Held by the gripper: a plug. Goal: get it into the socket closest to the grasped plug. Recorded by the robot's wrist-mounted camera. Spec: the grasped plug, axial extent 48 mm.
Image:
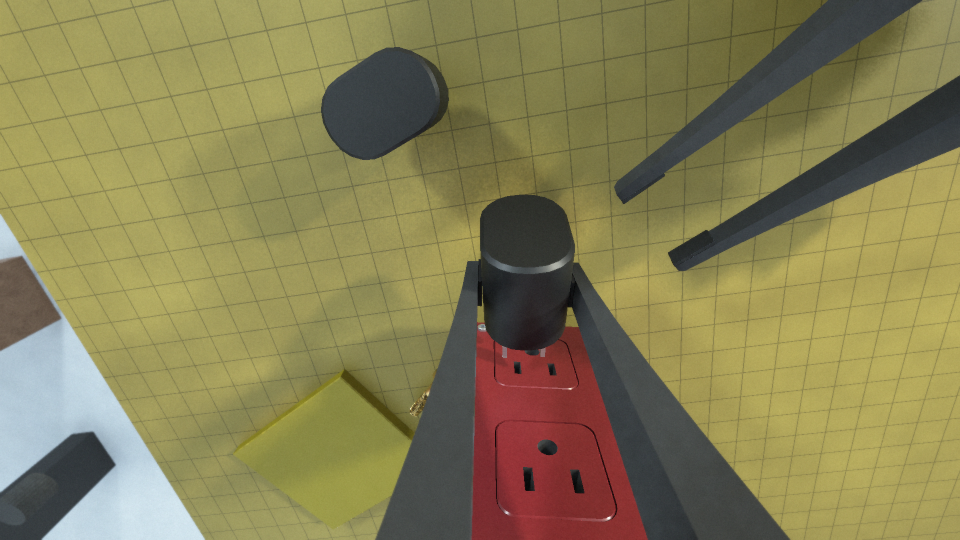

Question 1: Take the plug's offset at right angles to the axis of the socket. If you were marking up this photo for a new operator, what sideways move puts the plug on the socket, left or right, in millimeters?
Right, 4.9 mm
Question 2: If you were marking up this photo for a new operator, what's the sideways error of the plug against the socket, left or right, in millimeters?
Left, 4.9 mm
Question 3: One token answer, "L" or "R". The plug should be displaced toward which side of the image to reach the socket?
R
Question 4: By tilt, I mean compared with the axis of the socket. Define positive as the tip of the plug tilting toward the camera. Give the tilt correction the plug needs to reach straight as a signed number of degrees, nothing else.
18
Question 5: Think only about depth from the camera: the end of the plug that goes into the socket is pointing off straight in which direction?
Away from the camera
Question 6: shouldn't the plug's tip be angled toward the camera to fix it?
yes
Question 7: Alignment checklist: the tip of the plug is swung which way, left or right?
right
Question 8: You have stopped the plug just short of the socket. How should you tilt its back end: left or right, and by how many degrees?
Right, 2°
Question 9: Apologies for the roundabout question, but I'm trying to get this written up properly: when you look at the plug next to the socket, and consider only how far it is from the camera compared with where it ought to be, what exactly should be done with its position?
Move it farther from the camera
